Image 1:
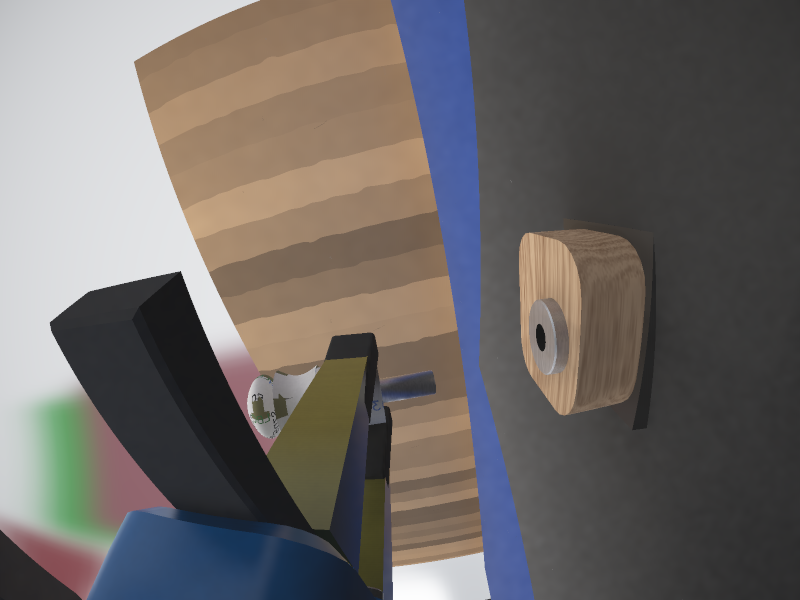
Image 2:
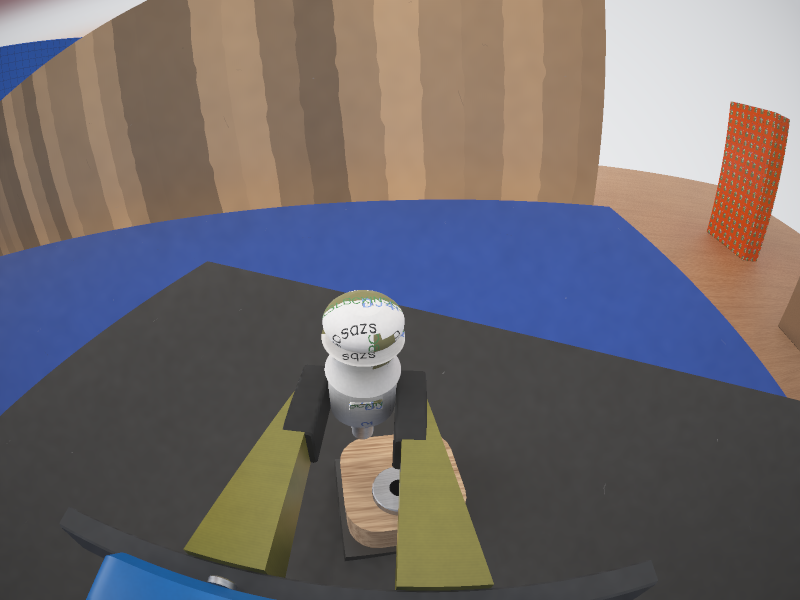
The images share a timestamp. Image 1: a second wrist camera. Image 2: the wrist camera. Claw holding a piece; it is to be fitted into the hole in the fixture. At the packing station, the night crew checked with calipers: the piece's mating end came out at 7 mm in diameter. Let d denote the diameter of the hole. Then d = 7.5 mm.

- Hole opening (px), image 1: [540, 337]
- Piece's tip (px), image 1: [433, 382]
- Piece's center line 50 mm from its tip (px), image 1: [263, 407]
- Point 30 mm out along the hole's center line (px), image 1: [430, 352]
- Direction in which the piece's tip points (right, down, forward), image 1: [0.99, -0.15, 0.08]
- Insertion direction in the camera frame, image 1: [0.99, -0.12, -0.04]
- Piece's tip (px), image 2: [362, 430]
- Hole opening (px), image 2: [399, 487]
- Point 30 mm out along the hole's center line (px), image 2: [404, 442]
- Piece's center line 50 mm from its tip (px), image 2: [363, 315]
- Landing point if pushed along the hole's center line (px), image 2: [364, 476]
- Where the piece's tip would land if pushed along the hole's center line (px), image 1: [531, 368]
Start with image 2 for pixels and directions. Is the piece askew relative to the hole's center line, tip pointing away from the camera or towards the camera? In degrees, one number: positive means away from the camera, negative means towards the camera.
7
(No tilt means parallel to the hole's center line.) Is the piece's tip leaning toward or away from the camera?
It's leaning away from the camera.
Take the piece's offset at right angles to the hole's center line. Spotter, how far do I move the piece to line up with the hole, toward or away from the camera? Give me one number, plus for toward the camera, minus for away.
+4.5 mm
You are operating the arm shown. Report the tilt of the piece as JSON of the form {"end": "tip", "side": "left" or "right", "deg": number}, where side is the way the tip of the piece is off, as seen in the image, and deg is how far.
{"end": "tip", "side": "left", "deg": 2}
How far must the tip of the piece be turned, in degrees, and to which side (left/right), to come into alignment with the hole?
2 degrees, right
